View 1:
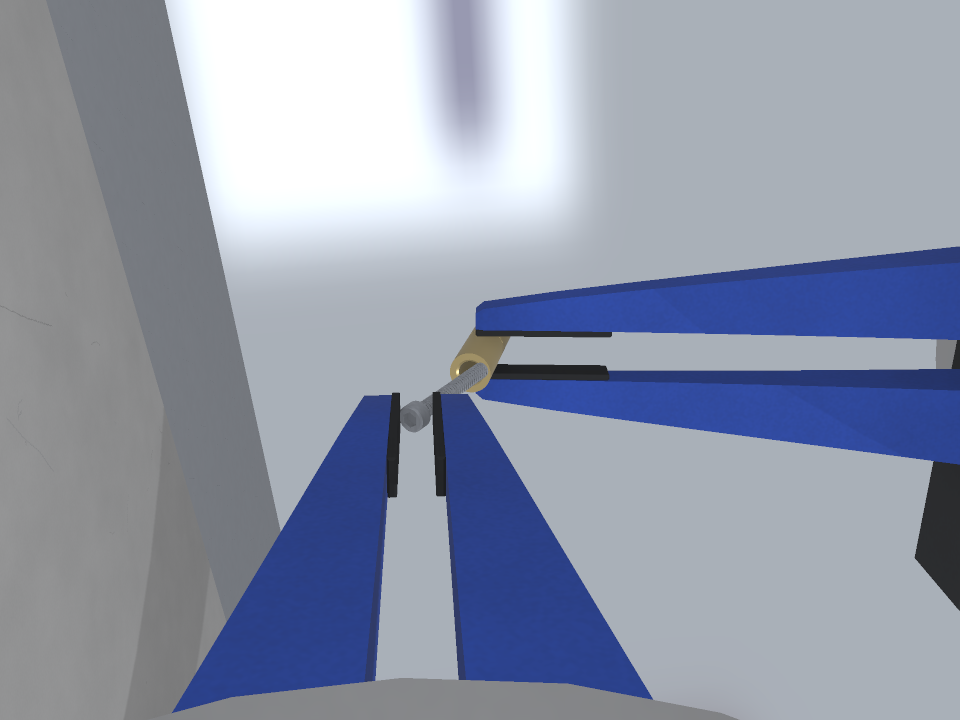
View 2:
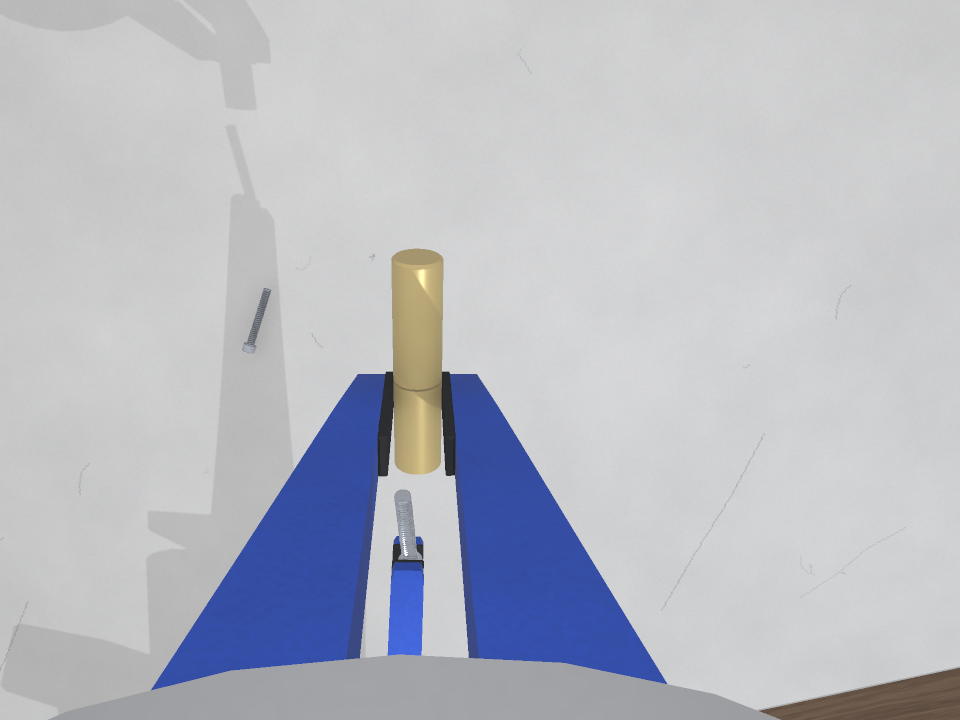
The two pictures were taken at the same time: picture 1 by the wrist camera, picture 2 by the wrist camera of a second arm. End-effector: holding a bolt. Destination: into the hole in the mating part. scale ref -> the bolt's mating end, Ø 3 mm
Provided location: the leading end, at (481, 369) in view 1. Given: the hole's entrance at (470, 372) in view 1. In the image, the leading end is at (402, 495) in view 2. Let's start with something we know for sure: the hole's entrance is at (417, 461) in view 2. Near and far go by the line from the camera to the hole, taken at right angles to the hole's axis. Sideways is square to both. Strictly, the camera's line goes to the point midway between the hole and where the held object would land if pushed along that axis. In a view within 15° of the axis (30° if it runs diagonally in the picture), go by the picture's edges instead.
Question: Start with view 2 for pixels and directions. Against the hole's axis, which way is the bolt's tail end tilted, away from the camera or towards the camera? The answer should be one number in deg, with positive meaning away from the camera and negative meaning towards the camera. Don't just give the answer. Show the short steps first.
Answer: Leading end at (402, 495)
20 mm back along its center line: (409, 556)
If it were straight, that would be at (403, 585)
The difference has a component of 23.8 px away from the camera
At about 3.65 px/mm, that's 23.8 / 3.65 = 6.5 mm
Its tail end leans asin(6.5 / 20) = 19° that way, so its leading end points towards the camera
So: 19
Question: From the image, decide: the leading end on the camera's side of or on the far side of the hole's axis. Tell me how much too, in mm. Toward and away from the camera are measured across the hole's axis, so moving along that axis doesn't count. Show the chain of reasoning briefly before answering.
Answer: View 2: leading end at (402, 495), hole at (417, 461)
View 1: leading end at (481, 369), hole at (470, 372)
Let g be the gap along the axis, d the offset away from view 2's camera, and s the offset to the right in view 2
s ≈ -2.6 mm
In view 2 it looks 5.8 mm out along the axis: 0.83 g - 0.56 d - 0.01 s = 5.8
In view 1 it looks 1.6 mm across the axis (right is positive): -0.9 d + 0.44 s = 1.6
Solving: g = 4.9 mm, d = -3.0 mm
So: Camera's side, 3.0 mm
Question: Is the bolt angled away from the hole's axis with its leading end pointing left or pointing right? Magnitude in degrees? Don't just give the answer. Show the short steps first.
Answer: Leading end at (402, 495)
20 mm back along its center line: (409, 556)
If it were straight, that would be at (403, 585)
The difference has a component of 6.1 px right
At about 5.43 px/mm, that's 6.1 / 5.43 = 1.1 mm
Its tail end leans asin(1.1 / 20) = 3° that way, so its leading end points left
So: Left, 3°
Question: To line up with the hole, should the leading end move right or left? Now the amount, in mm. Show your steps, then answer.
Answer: Leading end at (402, 495), hole at (417, 461)
Gap along the axis ≈ 4.9 mm
Pushed straight in, it lands at (402, 471)
Its miss has a component of 15.6 px left
Scale that way ≈ 5.89 px/mm
Offset = 15.6 / 5.89 = 2.6 mm
So: Right, 2.6 mm
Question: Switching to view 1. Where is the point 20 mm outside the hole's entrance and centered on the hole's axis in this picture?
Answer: (448, 412)
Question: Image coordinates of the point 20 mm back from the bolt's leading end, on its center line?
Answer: (423, 410)
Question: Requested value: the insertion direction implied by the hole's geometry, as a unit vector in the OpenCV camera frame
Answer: [0.18, -0.32, 0.93]
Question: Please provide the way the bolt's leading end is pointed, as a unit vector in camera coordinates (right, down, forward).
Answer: [0.49, -0.33, 0.81]
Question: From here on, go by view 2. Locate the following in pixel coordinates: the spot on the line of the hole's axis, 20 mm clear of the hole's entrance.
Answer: (418, 552)
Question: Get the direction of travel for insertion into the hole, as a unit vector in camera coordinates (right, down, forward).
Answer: [0.03, -0.89, -0.46]
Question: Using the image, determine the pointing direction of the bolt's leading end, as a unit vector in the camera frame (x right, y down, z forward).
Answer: [0.00, -0.69, -0.72]
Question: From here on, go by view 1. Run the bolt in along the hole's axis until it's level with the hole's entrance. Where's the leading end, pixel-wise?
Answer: (486, 361)
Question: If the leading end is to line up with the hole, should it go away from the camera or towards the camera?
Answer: Away
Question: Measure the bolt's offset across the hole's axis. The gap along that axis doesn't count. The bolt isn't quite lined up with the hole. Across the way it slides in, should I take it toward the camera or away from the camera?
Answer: away
